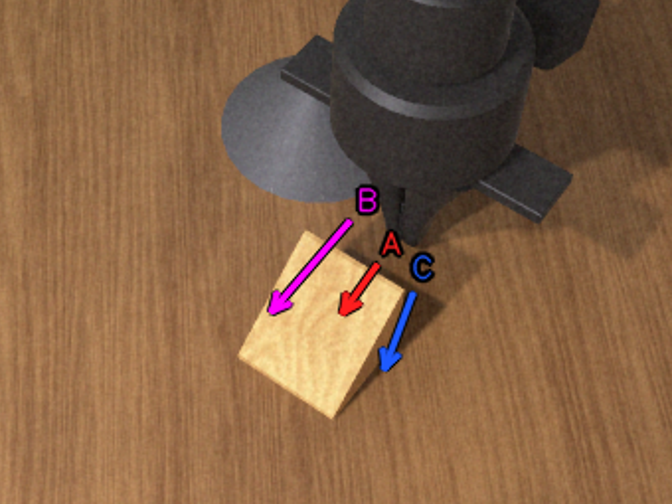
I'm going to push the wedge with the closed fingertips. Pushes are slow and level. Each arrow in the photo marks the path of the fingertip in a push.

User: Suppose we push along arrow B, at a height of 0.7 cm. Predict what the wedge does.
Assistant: It slides, and turns counterclockwise by about 55° (seen from above).
